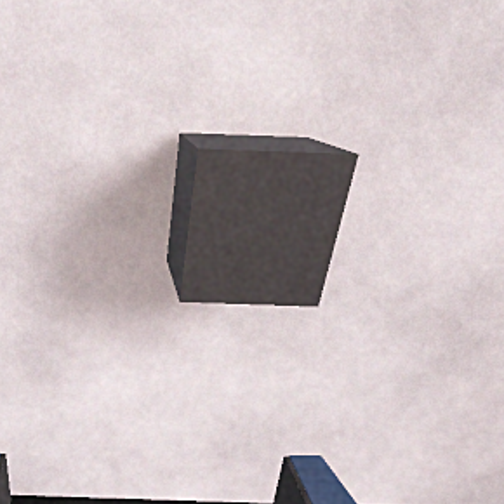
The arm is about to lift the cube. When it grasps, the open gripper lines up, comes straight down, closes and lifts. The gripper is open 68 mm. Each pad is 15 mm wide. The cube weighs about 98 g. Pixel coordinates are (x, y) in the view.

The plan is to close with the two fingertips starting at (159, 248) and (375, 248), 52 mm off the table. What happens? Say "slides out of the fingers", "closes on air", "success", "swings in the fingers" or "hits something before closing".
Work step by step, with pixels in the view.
Way in: clear.
Between the pads: nothing. They close 4 mm short of it.
Answer: closes on air
